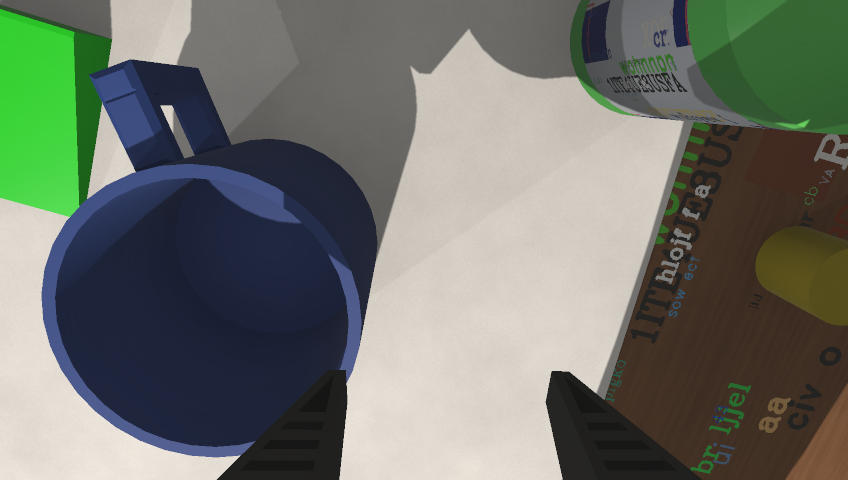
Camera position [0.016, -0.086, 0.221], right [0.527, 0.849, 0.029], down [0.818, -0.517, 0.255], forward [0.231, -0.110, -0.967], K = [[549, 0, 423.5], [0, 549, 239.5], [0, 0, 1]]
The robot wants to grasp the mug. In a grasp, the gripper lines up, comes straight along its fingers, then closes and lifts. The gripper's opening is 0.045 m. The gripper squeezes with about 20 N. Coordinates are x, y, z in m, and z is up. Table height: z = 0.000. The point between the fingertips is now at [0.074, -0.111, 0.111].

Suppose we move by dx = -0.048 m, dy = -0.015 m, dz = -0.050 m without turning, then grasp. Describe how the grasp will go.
It's held firmly, and lifts cleanly.

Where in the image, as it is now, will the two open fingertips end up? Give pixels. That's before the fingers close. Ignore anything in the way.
[230, 199] and [384, 201]
